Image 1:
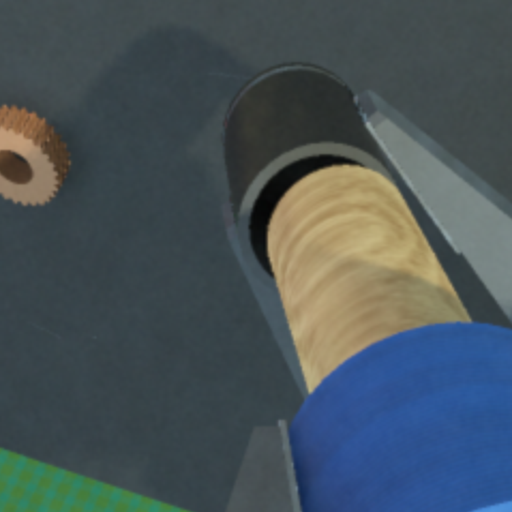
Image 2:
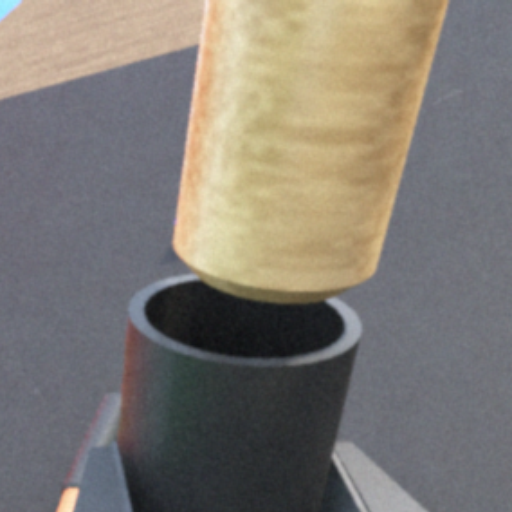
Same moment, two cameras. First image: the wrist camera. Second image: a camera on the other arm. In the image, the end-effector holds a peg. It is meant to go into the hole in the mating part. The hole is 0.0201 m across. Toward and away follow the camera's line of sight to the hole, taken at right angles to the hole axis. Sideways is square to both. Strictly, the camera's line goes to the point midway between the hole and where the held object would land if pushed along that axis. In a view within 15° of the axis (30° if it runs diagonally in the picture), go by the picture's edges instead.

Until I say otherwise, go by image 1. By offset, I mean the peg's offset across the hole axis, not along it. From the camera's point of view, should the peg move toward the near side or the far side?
Toward the far side.
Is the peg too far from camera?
No
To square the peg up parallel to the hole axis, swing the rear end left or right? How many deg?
Left, 2°
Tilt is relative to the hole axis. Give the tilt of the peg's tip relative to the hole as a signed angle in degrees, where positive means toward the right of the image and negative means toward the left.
-2°
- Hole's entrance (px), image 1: (320, 225)
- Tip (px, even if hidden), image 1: (336, 230)
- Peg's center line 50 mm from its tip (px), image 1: (419, 429)
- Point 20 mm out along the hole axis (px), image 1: (340, 290)
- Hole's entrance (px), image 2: (242, 314)
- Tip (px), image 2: (269, 271)
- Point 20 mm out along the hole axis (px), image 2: (275, 102)
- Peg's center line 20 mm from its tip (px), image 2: (314, 45)
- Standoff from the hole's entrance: 5 mm
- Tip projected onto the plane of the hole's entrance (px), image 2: (262, 314)
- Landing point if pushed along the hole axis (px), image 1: (331, 217)
